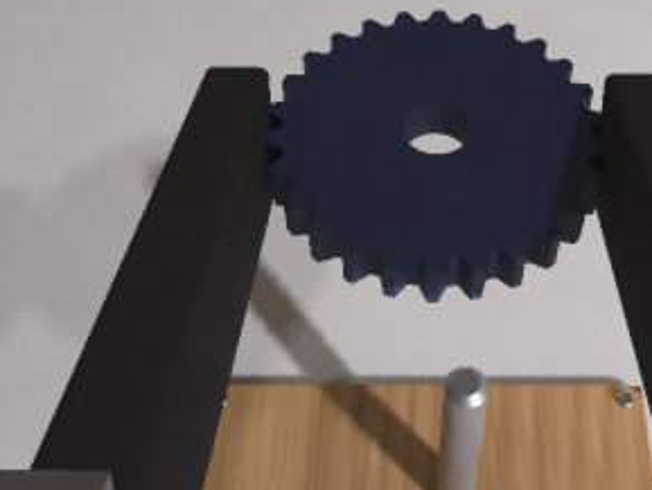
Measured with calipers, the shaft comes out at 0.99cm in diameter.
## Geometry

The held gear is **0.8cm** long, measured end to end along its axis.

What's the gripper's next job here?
Move the held gear 8.9 mm right and 1.6 mm farther from the camera. Then guide it straight on.

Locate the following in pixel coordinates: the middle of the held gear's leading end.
[435, 158]

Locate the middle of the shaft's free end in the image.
[466, 382]

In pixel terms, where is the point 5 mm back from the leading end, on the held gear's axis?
[436, 138]

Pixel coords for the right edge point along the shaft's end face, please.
[480, 384]

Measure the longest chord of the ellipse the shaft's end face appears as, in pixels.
28

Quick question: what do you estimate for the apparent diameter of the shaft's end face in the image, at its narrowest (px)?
26

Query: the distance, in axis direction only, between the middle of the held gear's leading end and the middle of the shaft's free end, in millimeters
78.8

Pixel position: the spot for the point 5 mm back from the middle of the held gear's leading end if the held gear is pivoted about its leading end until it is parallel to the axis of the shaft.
[436, 138]

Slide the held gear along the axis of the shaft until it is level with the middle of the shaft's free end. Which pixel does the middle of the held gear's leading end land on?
[425, 386]
